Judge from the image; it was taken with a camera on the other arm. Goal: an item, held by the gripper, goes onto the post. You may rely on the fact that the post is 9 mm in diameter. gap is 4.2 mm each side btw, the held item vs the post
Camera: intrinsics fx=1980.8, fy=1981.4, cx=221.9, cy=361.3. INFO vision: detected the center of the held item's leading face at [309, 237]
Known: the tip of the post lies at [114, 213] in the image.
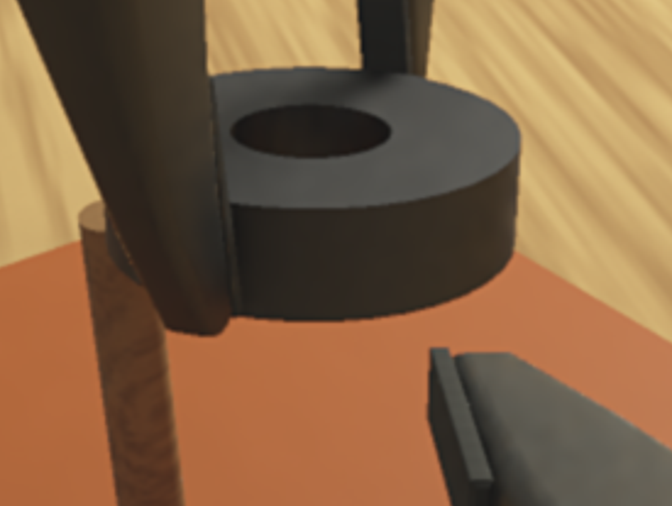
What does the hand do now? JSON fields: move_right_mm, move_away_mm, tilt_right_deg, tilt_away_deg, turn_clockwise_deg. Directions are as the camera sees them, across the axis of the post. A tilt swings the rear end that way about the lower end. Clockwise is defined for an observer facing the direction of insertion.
{"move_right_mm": -22.0, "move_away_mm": 19.3, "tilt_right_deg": -4, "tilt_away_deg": -5, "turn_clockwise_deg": 0}
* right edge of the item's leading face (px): [512, 232]
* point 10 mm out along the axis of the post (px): [105, 137]
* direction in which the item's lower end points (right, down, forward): [0.01, 0.90, 0.44]
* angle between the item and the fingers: 9.5°
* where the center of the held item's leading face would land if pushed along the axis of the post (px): [312, 273]
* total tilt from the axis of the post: 6.7°
